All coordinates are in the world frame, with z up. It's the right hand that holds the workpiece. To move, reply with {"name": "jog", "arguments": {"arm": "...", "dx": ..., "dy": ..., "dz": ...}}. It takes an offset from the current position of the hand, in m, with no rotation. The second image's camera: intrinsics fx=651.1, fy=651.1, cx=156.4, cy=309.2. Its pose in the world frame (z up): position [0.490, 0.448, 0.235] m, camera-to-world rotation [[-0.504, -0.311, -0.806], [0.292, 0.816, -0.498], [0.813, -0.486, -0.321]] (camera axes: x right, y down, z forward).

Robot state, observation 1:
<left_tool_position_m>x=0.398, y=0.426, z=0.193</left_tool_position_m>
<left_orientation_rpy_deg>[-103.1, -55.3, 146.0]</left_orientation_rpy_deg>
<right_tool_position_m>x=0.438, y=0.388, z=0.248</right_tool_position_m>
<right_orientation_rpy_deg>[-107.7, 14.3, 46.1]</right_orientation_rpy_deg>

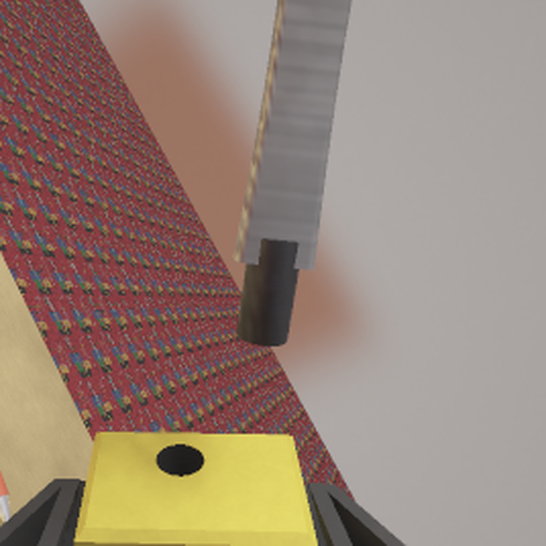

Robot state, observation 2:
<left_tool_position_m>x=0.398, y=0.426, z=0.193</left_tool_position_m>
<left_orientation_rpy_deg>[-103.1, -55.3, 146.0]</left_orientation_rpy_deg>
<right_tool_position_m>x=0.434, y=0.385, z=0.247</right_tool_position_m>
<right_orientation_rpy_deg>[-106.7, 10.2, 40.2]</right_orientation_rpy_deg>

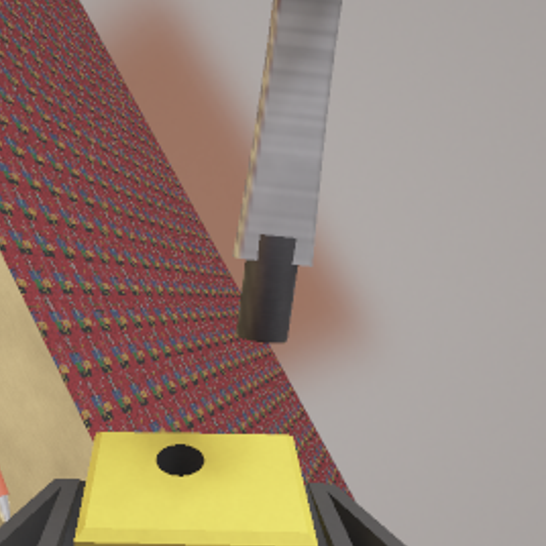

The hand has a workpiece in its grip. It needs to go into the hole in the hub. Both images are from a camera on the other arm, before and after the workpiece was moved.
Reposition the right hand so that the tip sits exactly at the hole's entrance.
{"name": "jog", "arguments": {"arm": "right", "dx": -0.012, "dy": 0.005, "dz": -0.020}}
